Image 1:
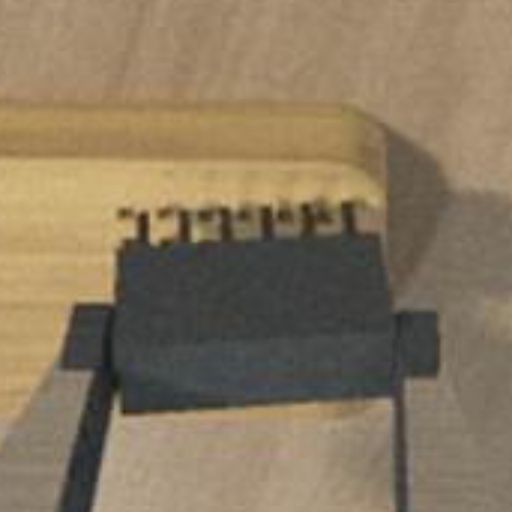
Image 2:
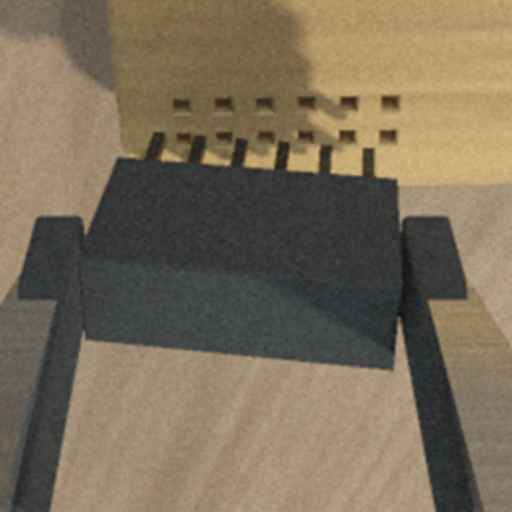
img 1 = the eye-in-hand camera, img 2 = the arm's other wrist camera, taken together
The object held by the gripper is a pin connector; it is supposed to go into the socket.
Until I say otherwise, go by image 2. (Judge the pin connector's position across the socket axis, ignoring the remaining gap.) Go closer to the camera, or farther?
Closer.

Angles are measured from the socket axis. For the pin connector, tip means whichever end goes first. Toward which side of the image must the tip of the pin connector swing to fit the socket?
Left

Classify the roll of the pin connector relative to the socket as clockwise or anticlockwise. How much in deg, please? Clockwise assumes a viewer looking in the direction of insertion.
clockwise, 1°

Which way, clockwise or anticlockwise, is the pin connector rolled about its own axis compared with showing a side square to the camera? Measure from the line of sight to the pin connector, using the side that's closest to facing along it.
anticlockwise

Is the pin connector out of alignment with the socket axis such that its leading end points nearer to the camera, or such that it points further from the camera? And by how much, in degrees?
further, 3°
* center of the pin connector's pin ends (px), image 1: (246, 225)
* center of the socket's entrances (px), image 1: (226, 231)
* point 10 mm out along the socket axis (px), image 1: (219, 284)
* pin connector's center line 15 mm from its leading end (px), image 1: (252, 311)
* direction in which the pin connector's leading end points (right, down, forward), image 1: [-0.11, -0.61, 0.78]
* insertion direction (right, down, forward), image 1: [0.01, -0.58, 0.81]
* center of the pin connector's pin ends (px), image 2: (262, 162)
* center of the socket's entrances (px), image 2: (285, 122)
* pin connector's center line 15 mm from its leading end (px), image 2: (248, 245)
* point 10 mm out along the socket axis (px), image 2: (289, 175)
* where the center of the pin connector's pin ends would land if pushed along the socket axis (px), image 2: (262, 146)
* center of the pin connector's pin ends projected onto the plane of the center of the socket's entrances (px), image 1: (247, 210)

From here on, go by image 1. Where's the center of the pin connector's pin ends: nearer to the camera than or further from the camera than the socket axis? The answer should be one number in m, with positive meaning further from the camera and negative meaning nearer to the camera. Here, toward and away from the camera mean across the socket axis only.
-0.0040
